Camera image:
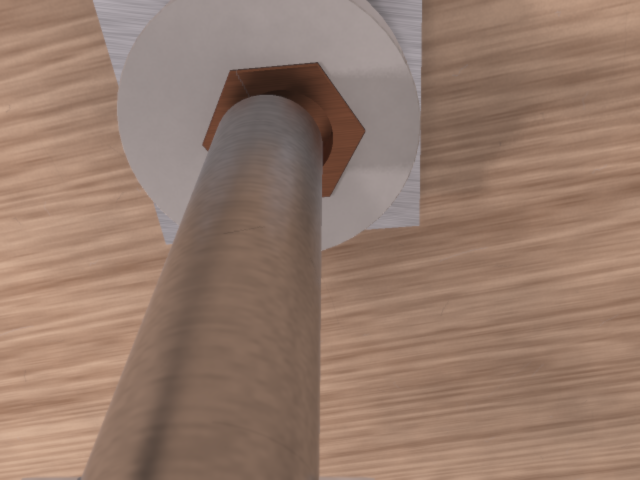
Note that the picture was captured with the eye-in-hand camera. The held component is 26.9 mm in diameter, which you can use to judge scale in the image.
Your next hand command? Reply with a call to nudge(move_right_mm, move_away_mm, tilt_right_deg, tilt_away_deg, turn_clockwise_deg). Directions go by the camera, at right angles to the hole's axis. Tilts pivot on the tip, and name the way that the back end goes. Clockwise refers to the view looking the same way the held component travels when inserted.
nudge(3.3, 2.4, 0, 0, 0)
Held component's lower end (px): (269, 146)
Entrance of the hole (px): (283, 138)
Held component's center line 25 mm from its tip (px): (259, 196)
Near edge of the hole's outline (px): (290, 91)
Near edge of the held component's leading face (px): (276, 95)
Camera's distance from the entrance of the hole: 15.6 cm
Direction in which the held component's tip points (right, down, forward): [0.01, -0.57, 0.82]
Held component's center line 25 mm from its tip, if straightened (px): (260, 196)
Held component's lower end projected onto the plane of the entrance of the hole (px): (272, 128)
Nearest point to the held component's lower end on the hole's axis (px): (280, 157)
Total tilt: 0°
